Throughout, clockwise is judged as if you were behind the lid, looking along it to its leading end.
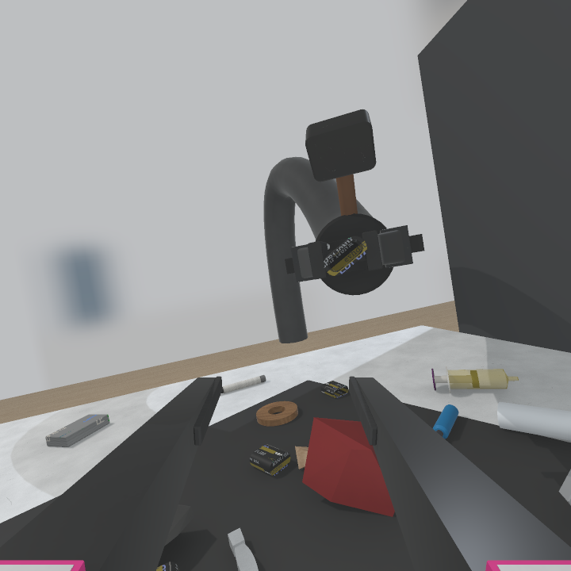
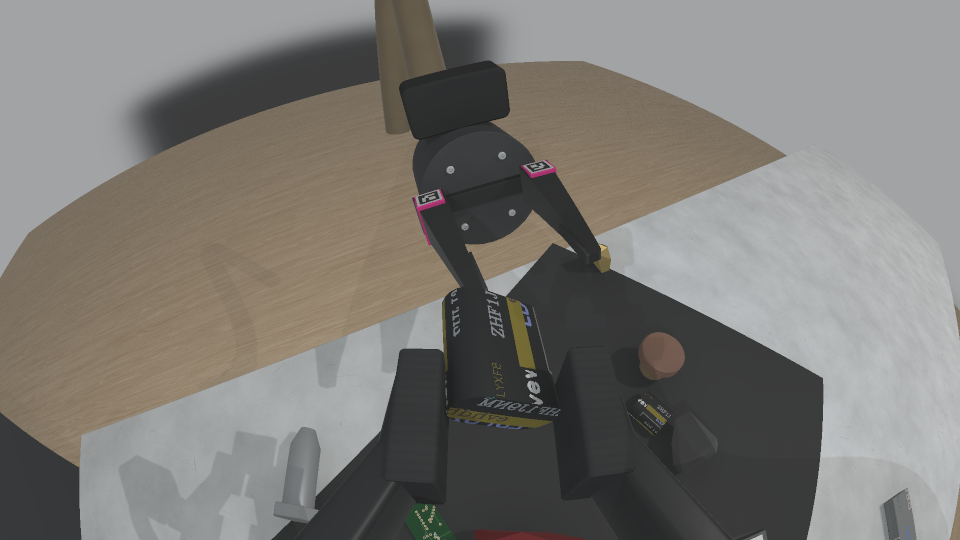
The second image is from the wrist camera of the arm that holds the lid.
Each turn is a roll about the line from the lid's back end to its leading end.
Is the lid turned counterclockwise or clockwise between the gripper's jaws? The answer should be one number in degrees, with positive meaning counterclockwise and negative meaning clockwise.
-31
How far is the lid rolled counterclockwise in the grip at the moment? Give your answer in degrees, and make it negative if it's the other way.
-31
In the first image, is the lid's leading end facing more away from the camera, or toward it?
toward
